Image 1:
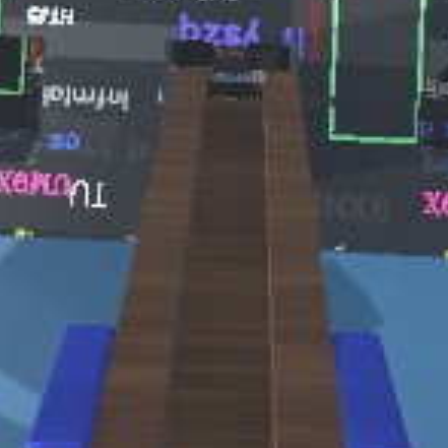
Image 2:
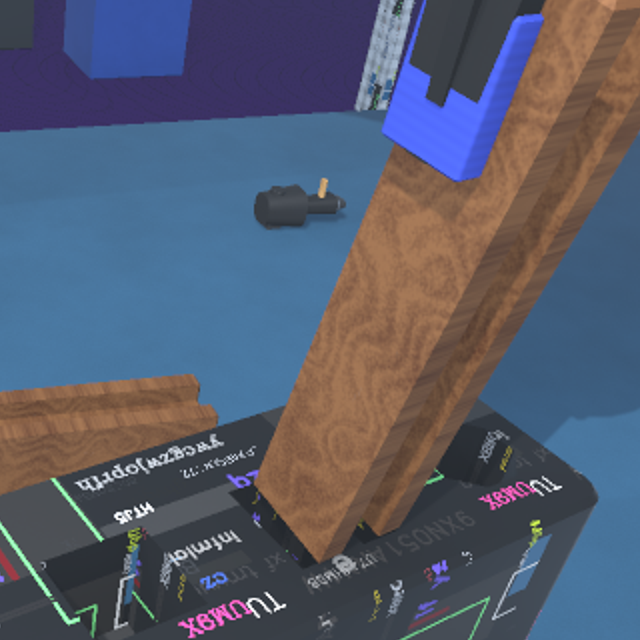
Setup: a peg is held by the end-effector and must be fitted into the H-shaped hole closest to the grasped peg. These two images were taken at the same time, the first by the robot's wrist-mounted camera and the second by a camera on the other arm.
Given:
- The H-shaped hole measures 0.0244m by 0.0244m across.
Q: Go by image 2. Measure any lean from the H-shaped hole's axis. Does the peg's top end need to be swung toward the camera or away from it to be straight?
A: The top end needs to be swung away from the camera.

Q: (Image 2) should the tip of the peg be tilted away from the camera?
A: no

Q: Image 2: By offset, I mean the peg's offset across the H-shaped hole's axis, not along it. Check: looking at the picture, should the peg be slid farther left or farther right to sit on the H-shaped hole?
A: Farther left

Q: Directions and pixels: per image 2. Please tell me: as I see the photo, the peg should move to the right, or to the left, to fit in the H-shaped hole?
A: To the left

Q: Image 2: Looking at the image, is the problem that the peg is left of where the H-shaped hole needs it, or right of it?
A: It's right of it.

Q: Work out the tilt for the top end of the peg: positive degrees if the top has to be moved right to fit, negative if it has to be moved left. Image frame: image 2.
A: -7°

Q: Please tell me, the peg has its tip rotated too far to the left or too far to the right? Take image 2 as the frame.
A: Too far to the left.
